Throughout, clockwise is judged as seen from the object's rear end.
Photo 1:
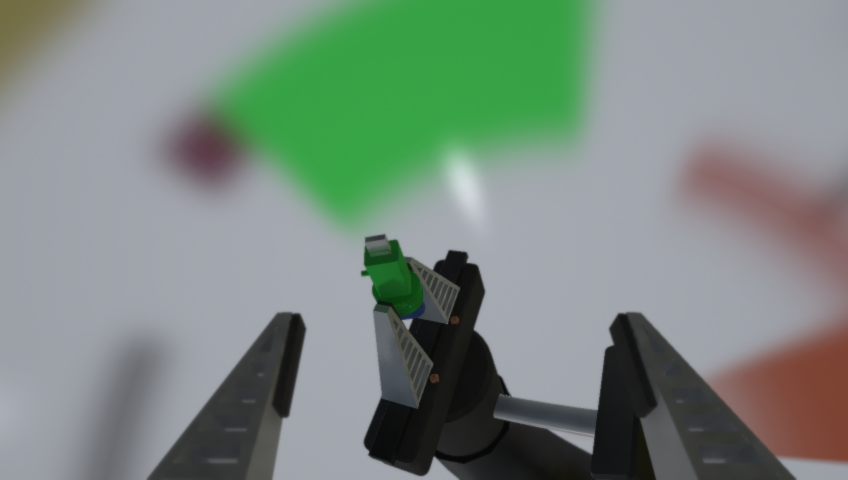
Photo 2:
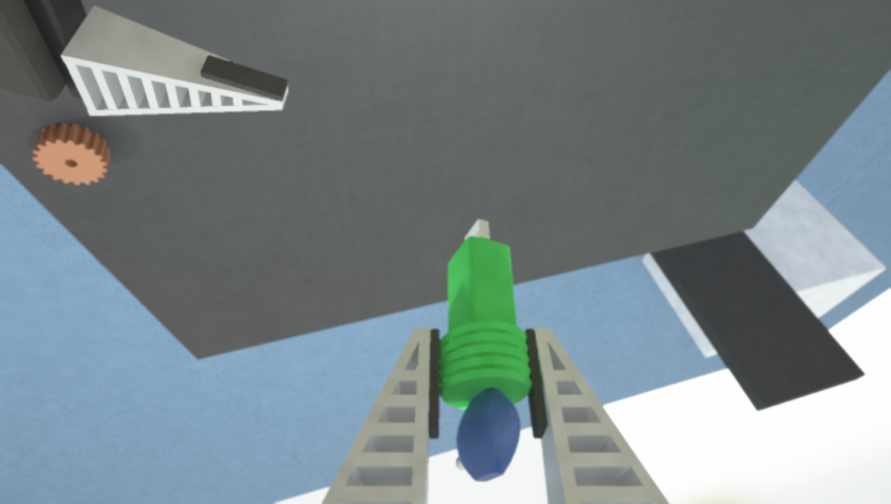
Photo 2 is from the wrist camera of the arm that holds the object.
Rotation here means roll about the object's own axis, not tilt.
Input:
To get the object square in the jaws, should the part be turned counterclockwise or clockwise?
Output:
Counterclockwise
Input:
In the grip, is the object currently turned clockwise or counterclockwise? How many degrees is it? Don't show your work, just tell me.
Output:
Clockwise, 23°
